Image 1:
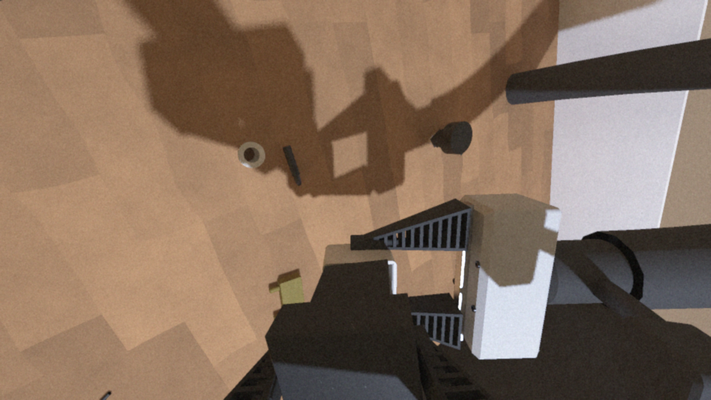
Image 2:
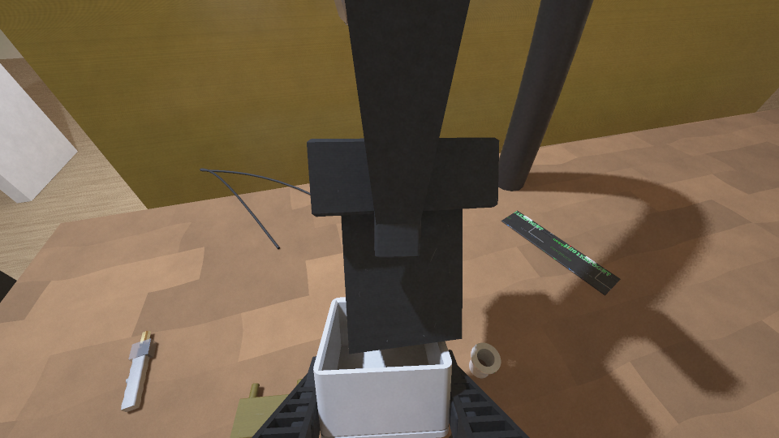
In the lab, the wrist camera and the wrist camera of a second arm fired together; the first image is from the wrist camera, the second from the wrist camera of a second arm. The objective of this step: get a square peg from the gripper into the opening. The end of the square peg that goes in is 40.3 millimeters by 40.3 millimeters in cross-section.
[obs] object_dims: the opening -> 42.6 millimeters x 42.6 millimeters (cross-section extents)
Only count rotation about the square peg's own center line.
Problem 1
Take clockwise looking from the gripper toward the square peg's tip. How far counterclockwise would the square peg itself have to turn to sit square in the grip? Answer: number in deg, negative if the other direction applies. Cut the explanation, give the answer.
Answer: -7.8
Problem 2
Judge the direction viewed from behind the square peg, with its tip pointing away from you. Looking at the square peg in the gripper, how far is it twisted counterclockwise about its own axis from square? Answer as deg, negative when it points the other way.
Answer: 7.8
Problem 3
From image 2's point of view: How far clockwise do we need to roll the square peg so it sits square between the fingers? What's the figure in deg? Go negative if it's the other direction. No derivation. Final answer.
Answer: 7.8
